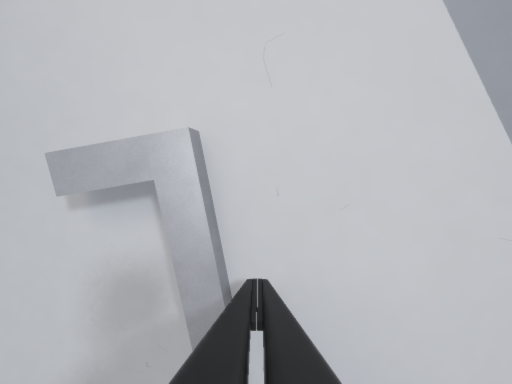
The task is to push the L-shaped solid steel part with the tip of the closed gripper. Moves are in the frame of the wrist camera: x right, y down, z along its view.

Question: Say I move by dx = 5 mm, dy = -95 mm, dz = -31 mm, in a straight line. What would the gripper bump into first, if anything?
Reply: Nothing
